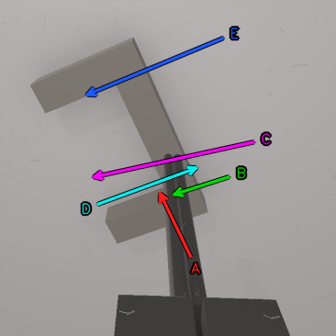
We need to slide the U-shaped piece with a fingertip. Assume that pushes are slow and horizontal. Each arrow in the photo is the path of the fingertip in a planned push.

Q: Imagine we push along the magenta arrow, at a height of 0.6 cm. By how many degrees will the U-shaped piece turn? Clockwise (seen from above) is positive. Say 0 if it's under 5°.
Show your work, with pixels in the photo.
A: The push goes from [253, 142] to [94, 176].
In the photo, it goes mostly left.
The center of mass is at [137, 141].
The push's line passes below the center of mass.
Pushing left, below the center of mass, turns it clockwise.
Answer: 43
